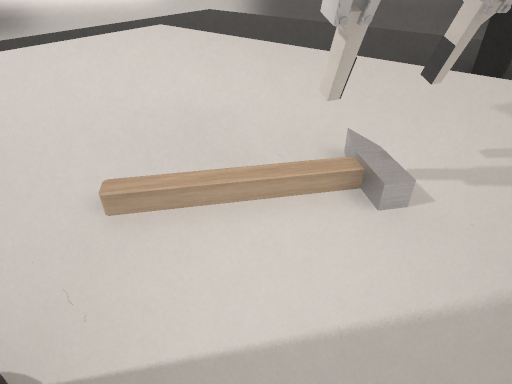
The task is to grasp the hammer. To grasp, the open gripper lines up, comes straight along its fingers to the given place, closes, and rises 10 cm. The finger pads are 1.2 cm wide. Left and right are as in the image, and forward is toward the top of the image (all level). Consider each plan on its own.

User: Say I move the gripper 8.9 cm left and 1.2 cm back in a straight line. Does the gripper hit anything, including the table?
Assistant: No

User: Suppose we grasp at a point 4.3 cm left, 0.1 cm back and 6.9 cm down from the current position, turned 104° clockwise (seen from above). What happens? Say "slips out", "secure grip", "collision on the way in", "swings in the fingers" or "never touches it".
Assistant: secure grip

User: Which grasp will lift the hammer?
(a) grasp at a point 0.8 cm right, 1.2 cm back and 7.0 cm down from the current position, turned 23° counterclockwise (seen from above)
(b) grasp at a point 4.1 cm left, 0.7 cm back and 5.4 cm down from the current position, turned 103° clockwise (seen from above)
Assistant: (a)

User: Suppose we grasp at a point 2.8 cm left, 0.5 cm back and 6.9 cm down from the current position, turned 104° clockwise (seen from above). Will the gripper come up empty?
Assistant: No
